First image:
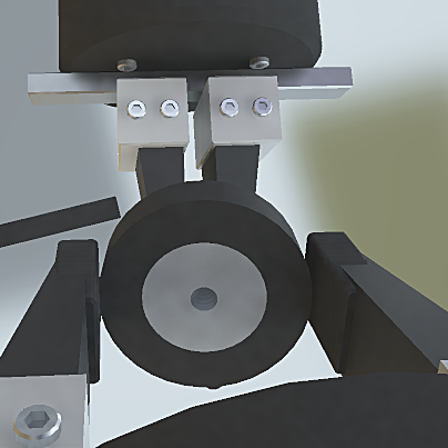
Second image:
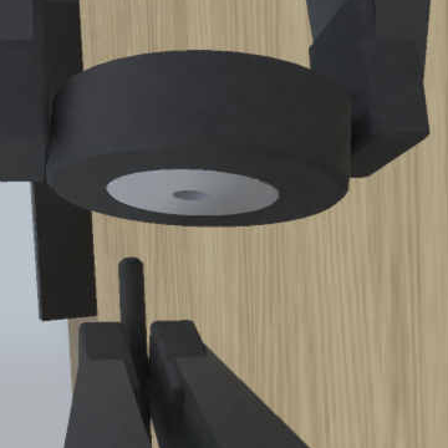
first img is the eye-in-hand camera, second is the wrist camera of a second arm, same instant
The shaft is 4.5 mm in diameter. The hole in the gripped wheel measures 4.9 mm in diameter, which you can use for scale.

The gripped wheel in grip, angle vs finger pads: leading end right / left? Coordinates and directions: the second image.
left

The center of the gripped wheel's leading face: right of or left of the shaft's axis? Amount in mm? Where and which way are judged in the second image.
9.5 mm right

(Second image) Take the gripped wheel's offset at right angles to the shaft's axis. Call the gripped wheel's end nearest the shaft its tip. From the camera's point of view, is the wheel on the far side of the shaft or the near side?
The near side

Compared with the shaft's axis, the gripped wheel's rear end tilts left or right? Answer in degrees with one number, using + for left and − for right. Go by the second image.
-7

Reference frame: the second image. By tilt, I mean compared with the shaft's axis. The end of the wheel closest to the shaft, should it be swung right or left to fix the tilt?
It should be swung right.
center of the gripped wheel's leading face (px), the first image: (201, 270)
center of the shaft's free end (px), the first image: (214, 384)
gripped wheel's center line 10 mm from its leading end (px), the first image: (203, 297)
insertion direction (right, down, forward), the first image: [-0.05, -0.37, 0.93]
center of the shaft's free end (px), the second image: (130, 258)
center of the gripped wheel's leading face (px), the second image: (191, 195)
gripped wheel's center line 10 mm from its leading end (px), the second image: (195, 123)
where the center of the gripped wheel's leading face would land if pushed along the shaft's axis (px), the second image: (192, 212)
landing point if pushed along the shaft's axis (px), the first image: (200, 265)
